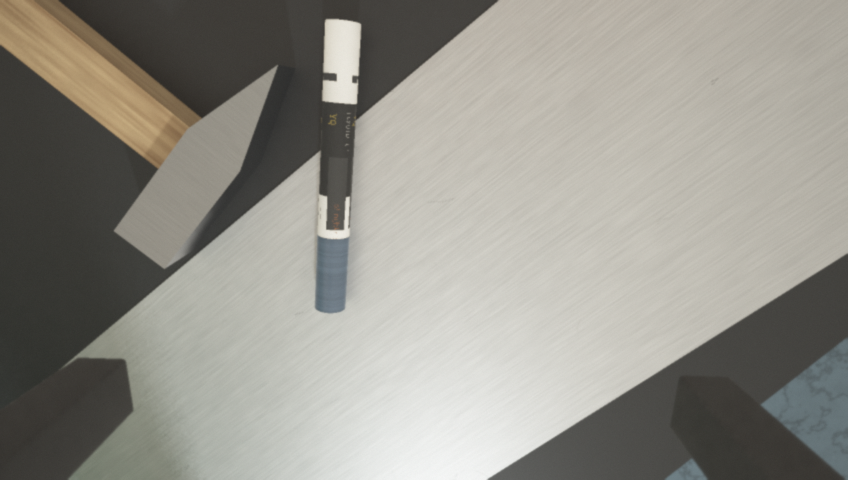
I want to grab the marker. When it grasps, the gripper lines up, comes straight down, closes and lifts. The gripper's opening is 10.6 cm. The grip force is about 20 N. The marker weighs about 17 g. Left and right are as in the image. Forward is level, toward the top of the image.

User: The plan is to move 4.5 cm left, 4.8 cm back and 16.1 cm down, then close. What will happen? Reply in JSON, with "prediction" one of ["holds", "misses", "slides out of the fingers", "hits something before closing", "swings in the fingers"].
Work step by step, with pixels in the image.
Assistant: Open fingertips: (237, 296) and (436, 301)
Their height above the table: 0.6 cm
Way in: clear.
The fingers overlap it by 1.0 cm from their tips.
Width at the pads: 0.7 cm
Once gripped, the pads press on it head-on.
Weight: about 17 g
Center of mass: (336, 176), 6.6 cm horizontally from the middle of where it's gripped
The pads can hold that.
Answer: {"prediction": "holds"}

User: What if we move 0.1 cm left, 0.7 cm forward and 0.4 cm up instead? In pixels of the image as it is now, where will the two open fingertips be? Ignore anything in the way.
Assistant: (104, 366) and (681, 384)
